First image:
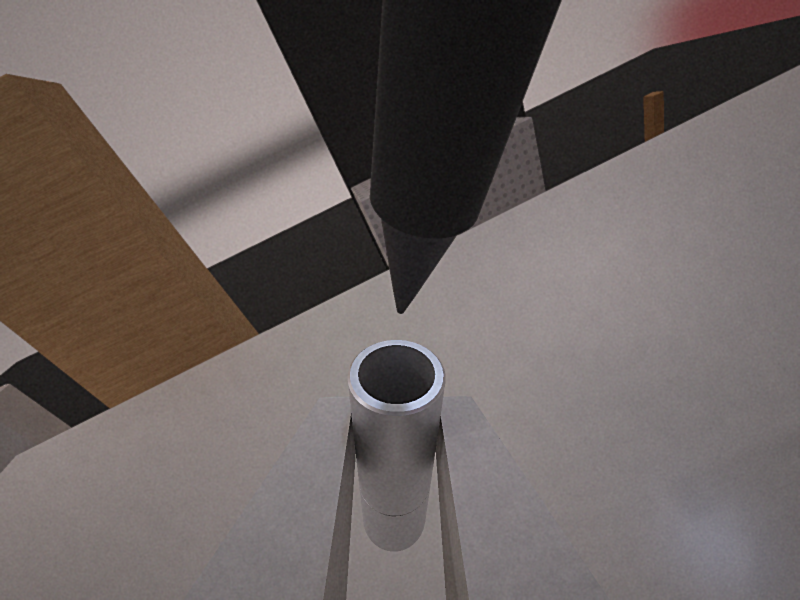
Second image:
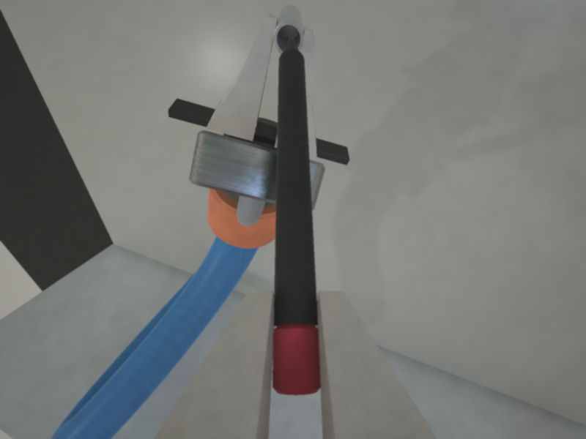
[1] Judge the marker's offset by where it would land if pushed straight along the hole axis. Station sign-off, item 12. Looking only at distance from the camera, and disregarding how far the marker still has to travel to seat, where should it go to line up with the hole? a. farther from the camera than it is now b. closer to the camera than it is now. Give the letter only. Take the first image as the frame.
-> b

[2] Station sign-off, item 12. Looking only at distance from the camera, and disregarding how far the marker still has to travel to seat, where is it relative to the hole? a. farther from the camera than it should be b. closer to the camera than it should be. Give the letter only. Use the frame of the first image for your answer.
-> a

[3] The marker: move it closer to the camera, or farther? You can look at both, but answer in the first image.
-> Closer

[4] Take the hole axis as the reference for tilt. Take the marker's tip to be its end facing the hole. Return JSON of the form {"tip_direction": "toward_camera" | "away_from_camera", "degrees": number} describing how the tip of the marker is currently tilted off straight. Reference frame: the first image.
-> {"tip_direction": "away_from_camera", "degrees": 16}

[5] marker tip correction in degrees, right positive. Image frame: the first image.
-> 6
